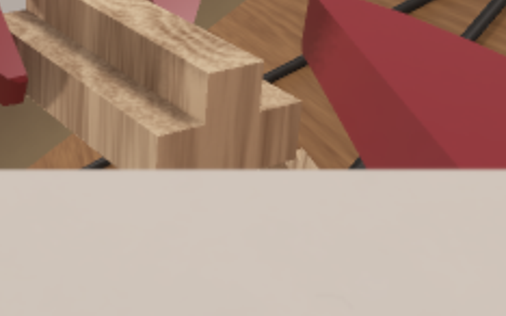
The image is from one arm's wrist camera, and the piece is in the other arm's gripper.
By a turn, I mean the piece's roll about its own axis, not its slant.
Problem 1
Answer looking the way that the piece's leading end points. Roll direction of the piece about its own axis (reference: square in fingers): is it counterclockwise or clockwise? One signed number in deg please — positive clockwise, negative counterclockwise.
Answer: -5
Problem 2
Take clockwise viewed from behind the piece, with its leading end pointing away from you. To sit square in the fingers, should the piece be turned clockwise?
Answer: Yes
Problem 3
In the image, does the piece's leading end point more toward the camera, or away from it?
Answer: Toward
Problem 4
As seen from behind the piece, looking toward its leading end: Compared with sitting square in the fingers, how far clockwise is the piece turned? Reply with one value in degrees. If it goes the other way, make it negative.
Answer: -5
